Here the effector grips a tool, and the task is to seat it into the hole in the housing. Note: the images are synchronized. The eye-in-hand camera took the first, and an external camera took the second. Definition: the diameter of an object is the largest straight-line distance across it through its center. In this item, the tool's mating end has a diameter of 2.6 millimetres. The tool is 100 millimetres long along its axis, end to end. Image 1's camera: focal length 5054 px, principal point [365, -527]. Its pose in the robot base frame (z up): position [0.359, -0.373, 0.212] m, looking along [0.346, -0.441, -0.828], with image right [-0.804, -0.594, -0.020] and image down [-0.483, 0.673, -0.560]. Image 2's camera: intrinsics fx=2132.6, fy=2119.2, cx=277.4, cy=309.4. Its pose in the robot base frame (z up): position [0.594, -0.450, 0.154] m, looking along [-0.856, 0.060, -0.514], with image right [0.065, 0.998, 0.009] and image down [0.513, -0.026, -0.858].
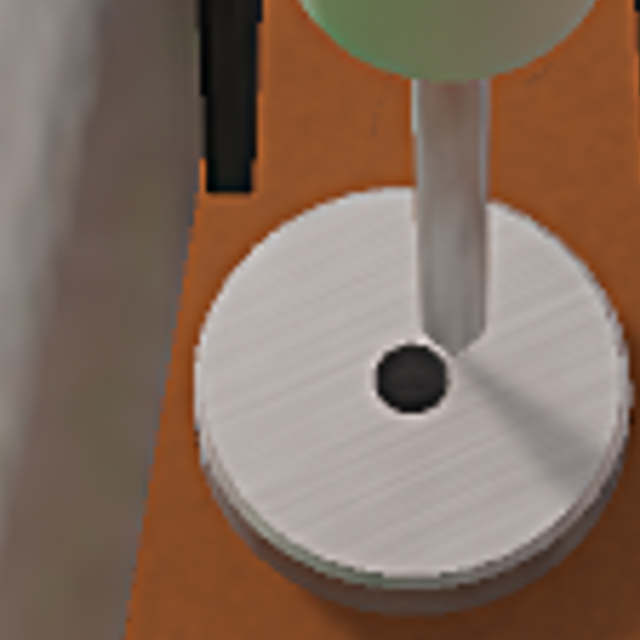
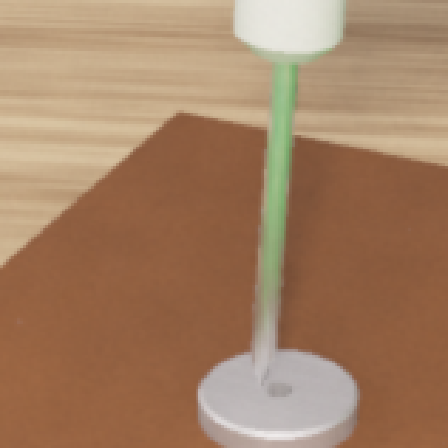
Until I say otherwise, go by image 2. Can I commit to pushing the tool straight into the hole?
Not yet. Tilt the tool's top 3.5 degrees left and 2.9 degrees towards the camera, pivoting on its lower end. Move the tool 1.9 mm right and 0.6 mm towards the camera. Then push it straight in.
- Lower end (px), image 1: [453, 351]
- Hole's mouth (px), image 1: [411, 378]
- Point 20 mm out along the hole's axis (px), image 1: [404, 146]
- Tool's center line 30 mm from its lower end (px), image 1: [449, 46]
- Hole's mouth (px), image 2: [278, 390]
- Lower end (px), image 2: [260, 385]
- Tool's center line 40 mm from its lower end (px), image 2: [288, 28]
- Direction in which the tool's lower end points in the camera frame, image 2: [-0.07, 0.88, 0.47]
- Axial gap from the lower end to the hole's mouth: 0.2 mm
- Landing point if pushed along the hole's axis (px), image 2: [260, 387]
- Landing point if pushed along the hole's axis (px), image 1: [453, 353]
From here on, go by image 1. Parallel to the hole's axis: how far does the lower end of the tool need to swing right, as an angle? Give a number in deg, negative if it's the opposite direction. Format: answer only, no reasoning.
-0.1
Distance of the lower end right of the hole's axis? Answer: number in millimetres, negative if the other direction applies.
1.6
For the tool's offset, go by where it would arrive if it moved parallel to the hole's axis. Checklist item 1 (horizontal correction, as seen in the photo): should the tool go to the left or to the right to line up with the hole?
Left
